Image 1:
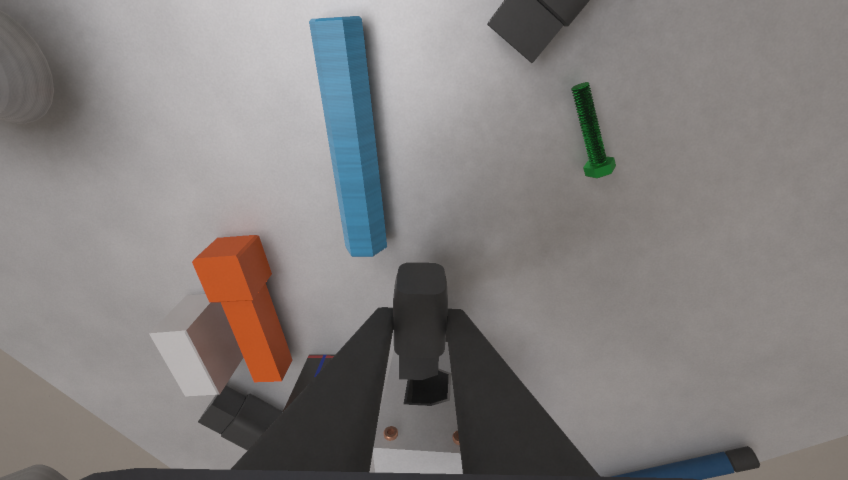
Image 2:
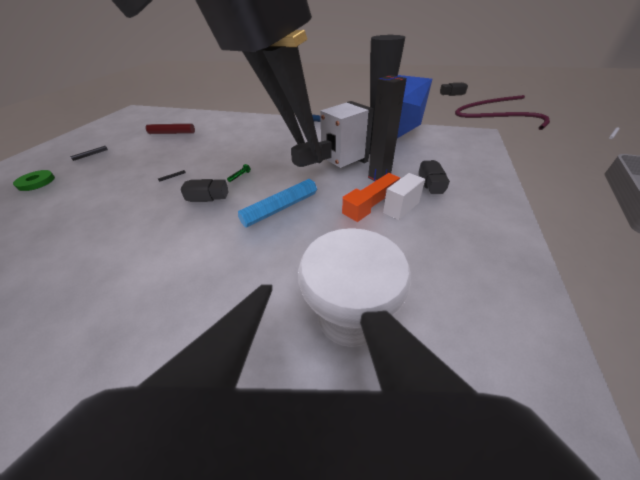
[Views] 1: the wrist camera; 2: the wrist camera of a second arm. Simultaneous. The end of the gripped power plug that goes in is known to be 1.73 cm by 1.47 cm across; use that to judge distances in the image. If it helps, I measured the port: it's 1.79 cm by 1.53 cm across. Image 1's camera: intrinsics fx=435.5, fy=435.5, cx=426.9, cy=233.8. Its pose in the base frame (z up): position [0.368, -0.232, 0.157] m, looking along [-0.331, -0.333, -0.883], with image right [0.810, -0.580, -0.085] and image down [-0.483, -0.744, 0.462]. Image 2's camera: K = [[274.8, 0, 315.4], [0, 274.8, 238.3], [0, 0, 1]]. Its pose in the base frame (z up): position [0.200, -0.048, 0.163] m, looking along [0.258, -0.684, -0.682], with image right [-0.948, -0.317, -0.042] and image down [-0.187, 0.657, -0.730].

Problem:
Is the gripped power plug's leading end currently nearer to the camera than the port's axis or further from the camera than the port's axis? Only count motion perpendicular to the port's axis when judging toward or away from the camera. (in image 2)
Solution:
Nearer
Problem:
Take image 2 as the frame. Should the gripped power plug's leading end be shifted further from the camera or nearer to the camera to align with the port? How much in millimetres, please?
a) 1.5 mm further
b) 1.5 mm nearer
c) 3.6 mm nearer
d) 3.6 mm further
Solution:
a
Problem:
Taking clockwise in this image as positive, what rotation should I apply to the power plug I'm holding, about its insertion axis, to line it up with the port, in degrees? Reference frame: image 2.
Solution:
+5°
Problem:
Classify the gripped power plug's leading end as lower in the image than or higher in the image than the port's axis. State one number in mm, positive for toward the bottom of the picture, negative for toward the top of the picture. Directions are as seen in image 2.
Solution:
5.4
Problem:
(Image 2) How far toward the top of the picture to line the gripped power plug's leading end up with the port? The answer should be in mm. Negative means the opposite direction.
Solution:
5.4
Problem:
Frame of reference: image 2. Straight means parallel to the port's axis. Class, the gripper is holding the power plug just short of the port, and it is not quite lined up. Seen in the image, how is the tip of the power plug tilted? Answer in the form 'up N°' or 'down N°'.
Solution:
down 5°
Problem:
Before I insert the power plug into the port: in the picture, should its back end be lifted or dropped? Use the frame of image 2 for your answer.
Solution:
Dropped
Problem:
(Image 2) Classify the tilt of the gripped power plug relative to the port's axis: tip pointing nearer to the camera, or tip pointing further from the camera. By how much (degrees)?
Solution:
Nearer, 1 degree
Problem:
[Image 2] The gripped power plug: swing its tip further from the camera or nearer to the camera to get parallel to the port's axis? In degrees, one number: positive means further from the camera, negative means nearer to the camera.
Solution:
1
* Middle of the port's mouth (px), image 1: (428, 385)
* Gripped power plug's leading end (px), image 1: (419, 362)
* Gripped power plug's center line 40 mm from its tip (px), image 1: (421, 281)
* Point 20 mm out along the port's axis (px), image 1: (427, 346)
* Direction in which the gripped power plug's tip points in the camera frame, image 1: [-0.03, 0.85, 0.52]
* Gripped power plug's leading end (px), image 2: (327, 148)
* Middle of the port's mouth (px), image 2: (330, 141)
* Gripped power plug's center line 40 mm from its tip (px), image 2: (296, 156)
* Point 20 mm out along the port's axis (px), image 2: (316, 146)
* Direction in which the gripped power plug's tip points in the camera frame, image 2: [0.83, -0.36, 0.43]
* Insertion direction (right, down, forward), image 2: [0.80, -0.44, 0.42]
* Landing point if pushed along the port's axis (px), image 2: (333, 146)
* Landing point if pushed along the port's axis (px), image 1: (419, 377)
